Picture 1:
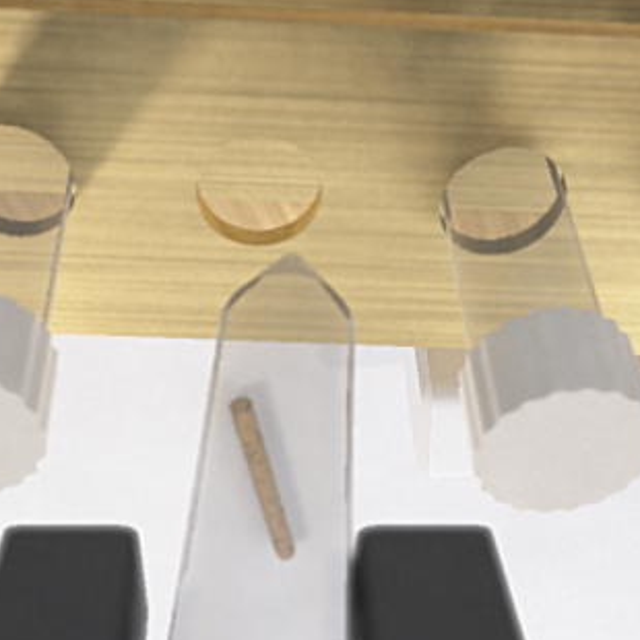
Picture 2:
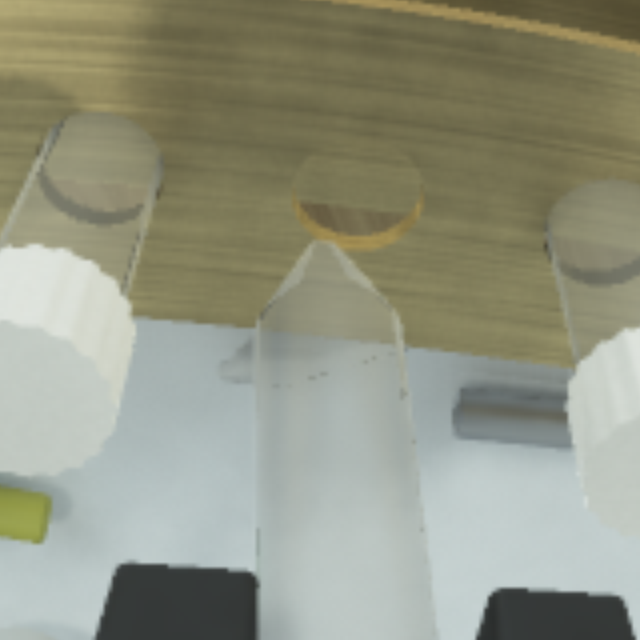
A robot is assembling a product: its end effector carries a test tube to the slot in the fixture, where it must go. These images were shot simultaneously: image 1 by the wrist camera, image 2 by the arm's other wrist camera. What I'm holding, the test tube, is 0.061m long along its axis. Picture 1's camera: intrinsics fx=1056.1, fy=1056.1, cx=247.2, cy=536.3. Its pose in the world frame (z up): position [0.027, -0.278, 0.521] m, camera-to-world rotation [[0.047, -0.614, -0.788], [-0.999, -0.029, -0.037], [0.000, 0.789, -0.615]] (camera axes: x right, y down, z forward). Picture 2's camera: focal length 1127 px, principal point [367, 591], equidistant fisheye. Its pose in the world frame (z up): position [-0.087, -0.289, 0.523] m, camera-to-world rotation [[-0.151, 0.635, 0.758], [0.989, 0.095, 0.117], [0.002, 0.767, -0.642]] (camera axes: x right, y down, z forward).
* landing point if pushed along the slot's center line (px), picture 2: [326, 190]
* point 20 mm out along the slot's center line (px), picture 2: [356, 320]
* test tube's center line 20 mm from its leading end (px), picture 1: [280, 402]
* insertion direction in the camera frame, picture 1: [0.00, -0.79, 0.61]
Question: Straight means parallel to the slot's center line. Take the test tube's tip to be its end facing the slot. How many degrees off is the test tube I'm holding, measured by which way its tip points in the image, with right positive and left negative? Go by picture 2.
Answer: -4°
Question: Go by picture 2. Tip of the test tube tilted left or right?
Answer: Left
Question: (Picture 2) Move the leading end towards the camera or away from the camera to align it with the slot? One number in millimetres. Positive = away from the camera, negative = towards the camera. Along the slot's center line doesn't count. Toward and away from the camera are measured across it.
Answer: 0.5
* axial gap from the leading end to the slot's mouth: 11.0 mm
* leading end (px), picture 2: [322, 253]
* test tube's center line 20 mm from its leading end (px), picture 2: [333, 426]
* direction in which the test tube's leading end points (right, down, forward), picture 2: [-0.06, -0.83, 0.55]
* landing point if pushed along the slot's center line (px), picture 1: [289, 197]
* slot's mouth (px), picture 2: [357, 195]
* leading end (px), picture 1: [292, 267]
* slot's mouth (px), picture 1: [259, 193]
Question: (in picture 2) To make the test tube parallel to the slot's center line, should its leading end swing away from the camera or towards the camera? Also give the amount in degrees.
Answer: 7° away
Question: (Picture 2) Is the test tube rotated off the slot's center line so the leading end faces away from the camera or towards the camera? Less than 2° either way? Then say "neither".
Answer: towards
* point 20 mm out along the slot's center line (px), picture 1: [260, 329]
